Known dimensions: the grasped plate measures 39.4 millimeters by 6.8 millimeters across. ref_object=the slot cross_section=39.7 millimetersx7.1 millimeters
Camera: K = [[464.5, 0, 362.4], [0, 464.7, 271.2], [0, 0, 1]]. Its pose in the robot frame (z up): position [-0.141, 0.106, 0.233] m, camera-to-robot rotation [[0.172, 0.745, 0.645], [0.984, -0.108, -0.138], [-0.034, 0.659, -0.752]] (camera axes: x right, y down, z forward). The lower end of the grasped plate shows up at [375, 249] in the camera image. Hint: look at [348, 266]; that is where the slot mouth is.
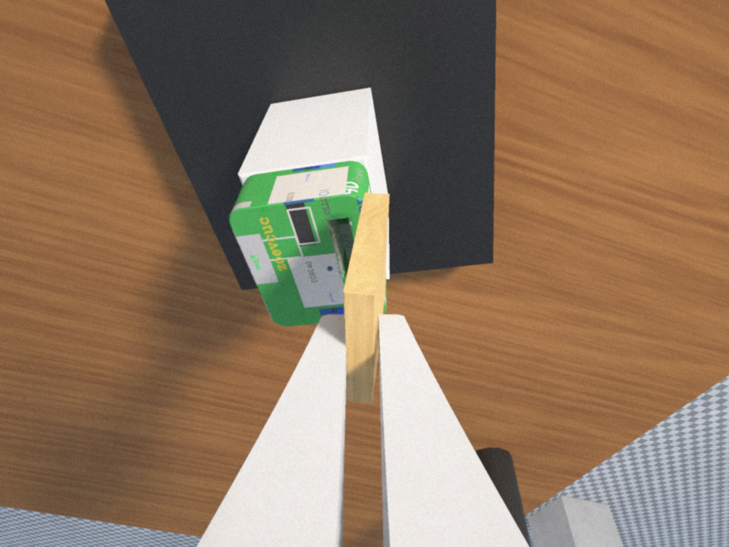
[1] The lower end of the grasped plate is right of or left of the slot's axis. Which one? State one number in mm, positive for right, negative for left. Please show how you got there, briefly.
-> Leading end at [375, 249], slot at [348, 266]
Gap along the axis ≈ 10.6 mm
Pushed straight in, it lands at [376, 228]
Its miss has a component of 25.1 px right
Scale that way ≈ 2.98 px/mm
Offset = 25.1 / 2.98 = 8.4 mm
=> 8.4
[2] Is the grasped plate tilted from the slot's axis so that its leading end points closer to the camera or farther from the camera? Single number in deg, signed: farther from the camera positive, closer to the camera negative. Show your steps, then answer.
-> If it were straight, the grasped plate would be seen about 38° from end-on
It's seen about 37° from end-on
Its back end leans 38 - 37 = 1° closer to the camera, so its leading end points farther from the camera
=> 1
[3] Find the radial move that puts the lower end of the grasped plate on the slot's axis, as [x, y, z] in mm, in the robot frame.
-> [14.4, -11.8, 0.0]
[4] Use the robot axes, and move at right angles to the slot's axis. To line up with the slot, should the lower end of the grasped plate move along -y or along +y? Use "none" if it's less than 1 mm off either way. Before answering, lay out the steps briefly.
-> Move right ≈ -8.4 mm, along [0.22, 0.98, 0.00]
Move farther from the camera ≈ 16.6 mm, along [0.98, -0.22, 0.00]
y: -8.4 × 0.98 + 16.6 × -0.22 = -11.9 mm
=> -y
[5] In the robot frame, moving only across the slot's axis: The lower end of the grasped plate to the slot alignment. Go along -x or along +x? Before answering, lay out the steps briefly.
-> Move right ≈ -8.4 mm, along [0.22, 0.98, 0.00]
Move farther from the camera ≈ 16.6 mm, along [0.98, -0.22, 0.00]
x: -8.4 × 0.22 + 16.6 × 0.98 = 14.4 mm
=> +x
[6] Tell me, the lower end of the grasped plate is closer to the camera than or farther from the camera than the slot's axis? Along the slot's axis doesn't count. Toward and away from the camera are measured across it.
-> Closer
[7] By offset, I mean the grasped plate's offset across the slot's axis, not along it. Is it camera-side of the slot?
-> Yes.
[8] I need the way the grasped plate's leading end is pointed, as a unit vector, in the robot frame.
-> [0.04, 0.08, -1.00]
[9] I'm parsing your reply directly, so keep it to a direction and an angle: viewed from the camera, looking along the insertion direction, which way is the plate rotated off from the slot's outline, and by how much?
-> clockwise 10°
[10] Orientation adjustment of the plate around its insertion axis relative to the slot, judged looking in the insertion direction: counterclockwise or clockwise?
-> counterclockwise
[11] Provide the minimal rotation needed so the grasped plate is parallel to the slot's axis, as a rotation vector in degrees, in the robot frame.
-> [-4, 2, 0]
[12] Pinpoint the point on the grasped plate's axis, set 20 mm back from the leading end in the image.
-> [369, 292]
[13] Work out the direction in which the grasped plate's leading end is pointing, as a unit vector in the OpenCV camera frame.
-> [0.11, -0.64, 0.76]
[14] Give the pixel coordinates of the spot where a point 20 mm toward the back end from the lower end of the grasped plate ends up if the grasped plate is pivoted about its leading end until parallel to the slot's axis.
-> [374, 294]
